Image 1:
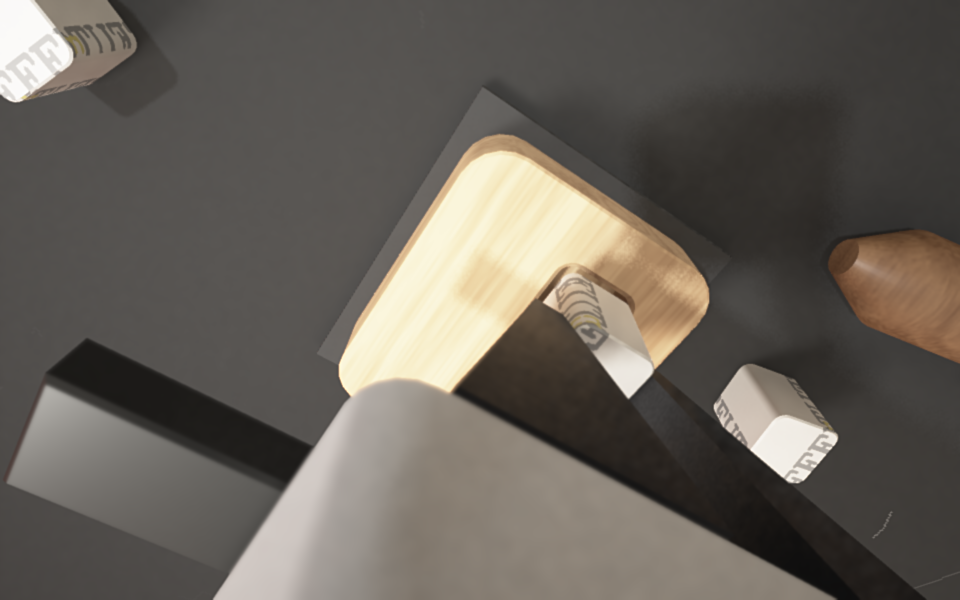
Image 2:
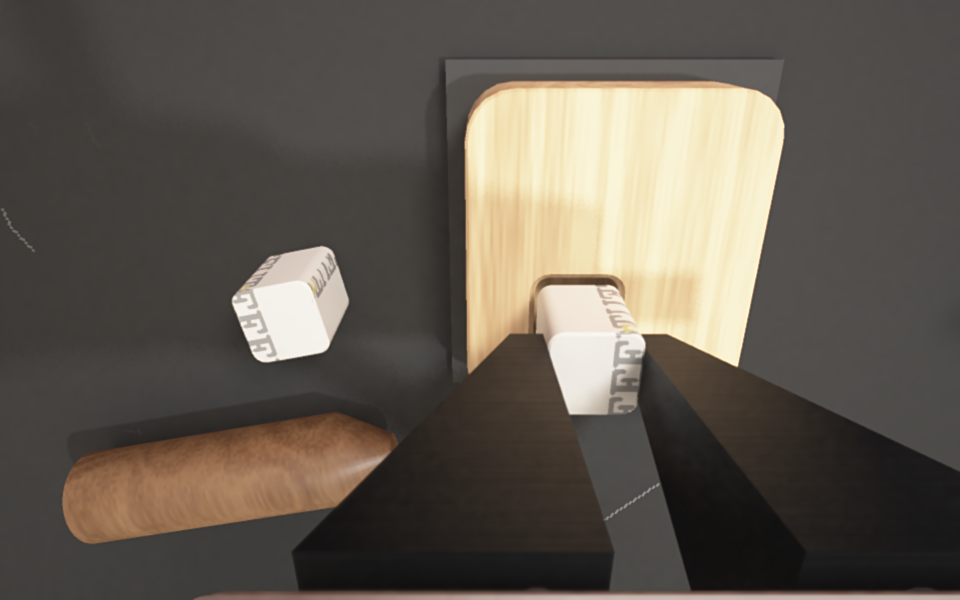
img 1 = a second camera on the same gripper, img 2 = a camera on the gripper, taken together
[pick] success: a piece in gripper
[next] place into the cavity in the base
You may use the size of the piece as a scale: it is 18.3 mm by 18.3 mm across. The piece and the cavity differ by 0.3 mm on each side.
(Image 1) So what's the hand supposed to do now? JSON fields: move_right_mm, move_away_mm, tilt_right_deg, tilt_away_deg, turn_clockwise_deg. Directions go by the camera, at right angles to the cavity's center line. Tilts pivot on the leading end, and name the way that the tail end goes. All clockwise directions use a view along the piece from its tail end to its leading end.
{"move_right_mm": -0.1, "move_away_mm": 0.1, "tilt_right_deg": 0, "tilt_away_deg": 0, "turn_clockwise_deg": 0}
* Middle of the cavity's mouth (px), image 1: [576, 315]
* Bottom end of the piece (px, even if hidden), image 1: [577, 318]
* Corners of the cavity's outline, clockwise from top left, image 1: [568, 263], [635, 305], [584, 363], [519, 325]
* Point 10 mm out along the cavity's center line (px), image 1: [582, 337]
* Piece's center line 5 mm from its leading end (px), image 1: [580, 329]
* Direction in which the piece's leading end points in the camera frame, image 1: [0.02, -0.46, 0.89]
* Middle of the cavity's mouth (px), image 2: [575, 317]
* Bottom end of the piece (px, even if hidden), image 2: [576, 321]
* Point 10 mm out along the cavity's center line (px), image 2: [582, 338]
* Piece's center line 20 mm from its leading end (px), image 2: [591, 366]
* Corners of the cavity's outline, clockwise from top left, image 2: [536, 279], [620, 279], [613, 353], [533, 353]
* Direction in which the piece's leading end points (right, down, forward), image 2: [0.00, -0.41, 0.91]
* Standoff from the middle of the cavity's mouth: 1.6 mm
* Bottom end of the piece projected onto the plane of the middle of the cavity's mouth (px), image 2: [575, 318]
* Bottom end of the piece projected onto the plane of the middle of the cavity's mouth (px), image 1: [577, 314]
